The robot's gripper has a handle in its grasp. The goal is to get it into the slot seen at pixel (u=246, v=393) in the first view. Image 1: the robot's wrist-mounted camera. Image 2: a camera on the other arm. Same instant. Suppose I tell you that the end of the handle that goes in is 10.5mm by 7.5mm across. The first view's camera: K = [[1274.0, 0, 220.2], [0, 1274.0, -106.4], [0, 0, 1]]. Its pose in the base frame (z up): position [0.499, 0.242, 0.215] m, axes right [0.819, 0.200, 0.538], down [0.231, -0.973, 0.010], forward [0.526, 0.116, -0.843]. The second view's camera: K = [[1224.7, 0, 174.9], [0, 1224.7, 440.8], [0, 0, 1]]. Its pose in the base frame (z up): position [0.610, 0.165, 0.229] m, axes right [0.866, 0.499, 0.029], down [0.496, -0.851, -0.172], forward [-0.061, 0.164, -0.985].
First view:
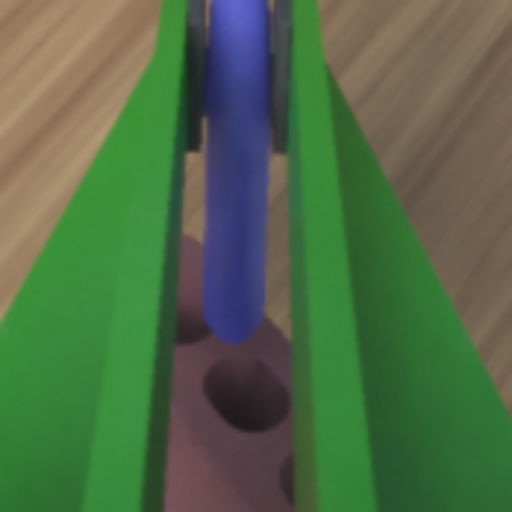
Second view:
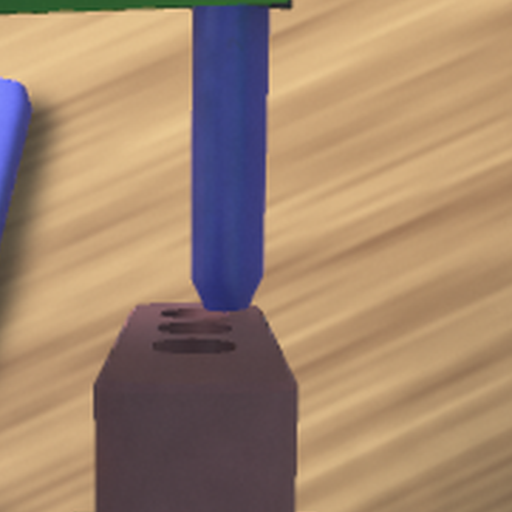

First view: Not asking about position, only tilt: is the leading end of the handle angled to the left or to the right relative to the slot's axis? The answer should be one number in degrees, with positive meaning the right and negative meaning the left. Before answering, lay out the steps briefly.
Leading end at (233, 323)
30 mm back along its center line: (237, 144)
If it were straight, that would be at (229, 137)
The difference has a component of 7.5 px to the right
At about 8.62 px/mm, that's 7.5 / 8.62 = 0.9 mm
Its back end leans asin(0.9 / 30) = 2° that way, so its leading end points to the left
So: -2

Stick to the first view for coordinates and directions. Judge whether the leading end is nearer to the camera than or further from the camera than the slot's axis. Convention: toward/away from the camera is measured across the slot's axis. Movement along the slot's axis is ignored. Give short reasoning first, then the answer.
The first view: leading end at (233, 323), slot at (246, 393)
The second view: leading end at (226, 308), slot at (194, 327)
Let g be the gap along the axis, d the offset away from the first view's camera, and s the offset to the right in the first view
s ≈ -1.4 mm
In the first view it looks 8.3 mm out along the axis: 0.65 g + 0.76 d + 0.01 s = 8.3
In the second view it looks 2.5 mm out along the axis: 0.99 g + 0.1 d - 0.07 s = 2.5
Solving: g = 1.4 mm, d = 9.7 mm
So: Further

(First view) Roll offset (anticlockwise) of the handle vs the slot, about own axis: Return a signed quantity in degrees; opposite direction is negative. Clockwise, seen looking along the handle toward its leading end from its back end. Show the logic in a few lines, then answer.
Across its leading end, its midline runs from (215, 323) to (251, 324)
Matched to the slot, that would run from (218, 331) to (248, 315)
So it's rolled about 35° clockwise
So: -35
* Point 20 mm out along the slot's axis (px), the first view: (244, 270)
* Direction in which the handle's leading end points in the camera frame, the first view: [-0.01, 0.86, 0.51]
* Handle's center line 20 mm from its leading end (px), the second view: (229, 145)
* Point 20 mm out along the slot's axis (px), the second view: (195, 156)
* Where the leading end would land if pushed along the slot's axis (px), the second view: (226, 319)
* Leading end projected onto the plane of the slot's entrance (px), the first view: (233, 331)
